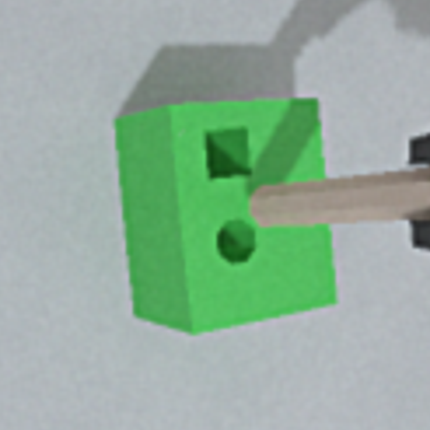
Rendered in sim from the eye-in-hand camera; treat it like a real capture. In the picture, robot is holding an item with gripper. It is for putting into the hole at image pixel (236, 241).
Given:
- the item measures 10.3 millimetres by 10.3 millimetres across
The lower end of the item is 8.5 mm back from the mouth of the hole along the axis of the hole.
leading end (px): x=266, y=206
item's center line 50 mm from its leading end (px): x=395, y=196
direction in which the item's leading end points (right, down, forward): [-0.61, 0.10, 0.79]
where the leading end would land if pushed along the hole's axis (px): x=249, y=206
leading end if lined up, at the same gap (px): x=253, y=242
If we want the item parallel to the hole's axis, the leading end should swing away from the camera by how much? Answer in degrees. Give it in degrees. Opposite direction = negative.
1.0
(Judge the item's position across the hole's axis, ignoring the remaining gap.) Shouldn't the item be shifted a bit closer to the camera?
Yes
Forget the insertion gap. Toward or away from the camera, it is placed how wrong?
Too far away from the camera
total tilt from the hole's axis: 2.4°
